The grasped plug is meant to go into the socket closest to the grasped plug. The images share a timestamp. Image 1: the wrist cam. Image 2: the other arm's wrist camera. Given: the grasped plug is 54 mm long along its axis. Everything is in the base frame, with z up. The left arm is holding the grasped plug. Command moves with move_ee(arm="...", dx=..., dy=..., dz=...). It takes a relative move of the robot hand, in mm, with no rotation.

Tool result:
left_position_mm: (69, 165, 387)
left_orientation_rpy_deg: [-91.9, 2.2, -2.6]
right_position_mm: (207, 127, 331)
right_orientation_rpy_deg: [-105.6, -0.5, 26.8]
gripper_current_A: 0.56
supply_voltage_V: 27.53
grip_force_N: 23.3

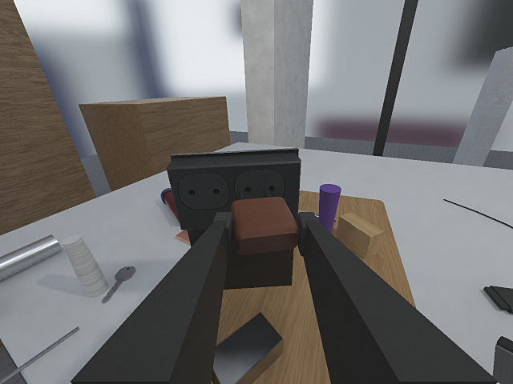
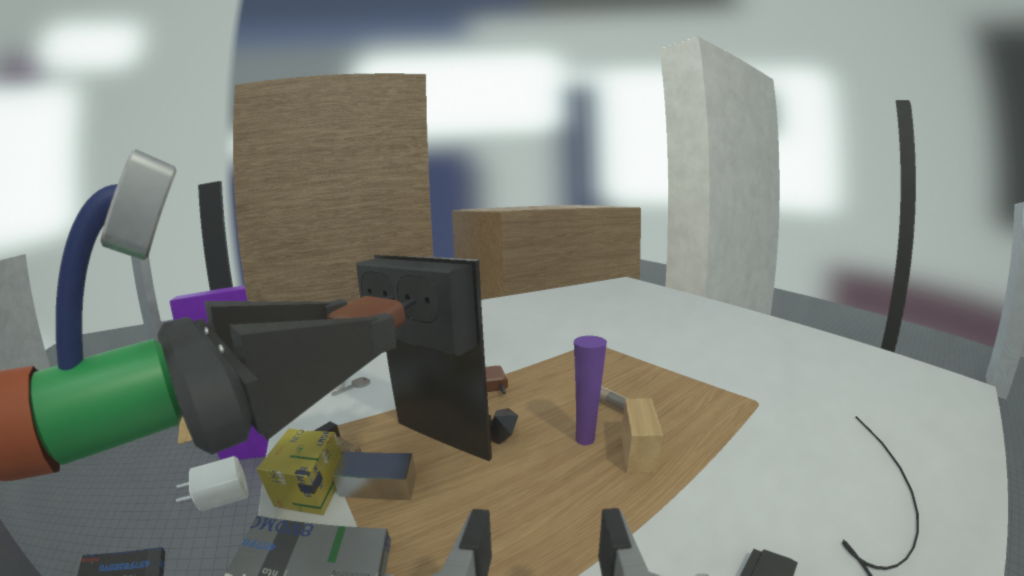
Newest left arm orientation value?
[-91.9, 2.2, -2.6]

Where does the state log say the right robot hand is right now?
(207, 127, 331)
